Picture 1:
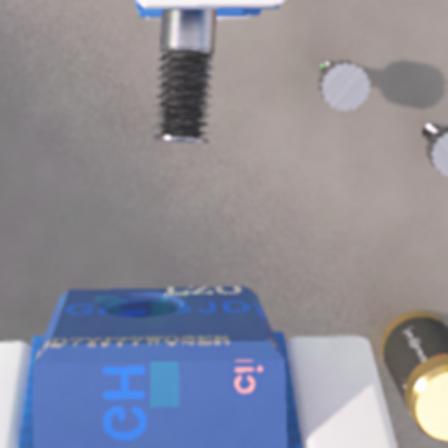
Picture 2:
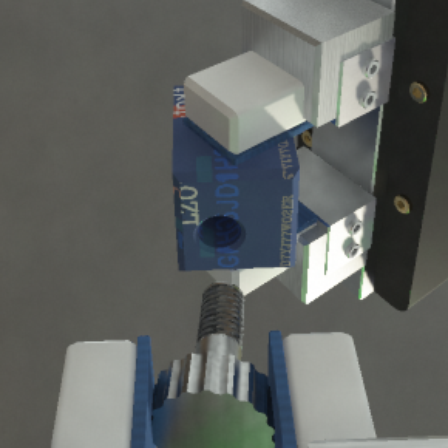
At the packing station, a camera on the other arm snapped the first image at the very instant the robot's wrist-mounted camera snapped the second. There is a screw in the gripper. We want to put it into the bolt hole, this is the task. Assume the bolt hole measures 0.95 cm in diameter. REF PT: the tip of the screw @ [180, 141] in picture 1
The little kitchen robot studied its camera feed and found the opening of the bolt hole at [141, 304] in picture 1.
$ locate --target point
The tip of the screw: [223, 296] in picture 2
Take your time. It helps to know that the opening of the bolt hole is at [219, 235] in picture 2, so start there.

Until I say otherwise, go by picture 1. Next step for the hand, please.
Swing the screw's back end 5.0° to the left and 6.6° nearer to the camera, pivoting on its tip. Shift the screw 5.6 mm to the left. Then push it straight in.
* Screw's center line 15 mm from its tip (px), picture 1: [188, 32]
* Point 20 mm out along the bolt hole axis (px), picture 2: [224, 312]
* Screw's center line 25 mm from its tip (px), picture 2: [212, 418]
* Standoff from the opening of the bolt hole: 21.1 mm
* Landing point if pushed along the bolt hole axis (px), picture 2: [218, 215]
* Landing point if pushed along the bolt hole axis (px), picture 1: [183, 303]
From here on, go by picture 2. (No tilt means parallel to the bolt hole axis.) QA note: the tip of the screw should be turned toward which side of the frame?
Left
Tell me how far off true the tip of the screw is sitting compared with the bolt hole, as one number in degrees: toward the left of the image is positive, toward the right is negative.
-6.5°
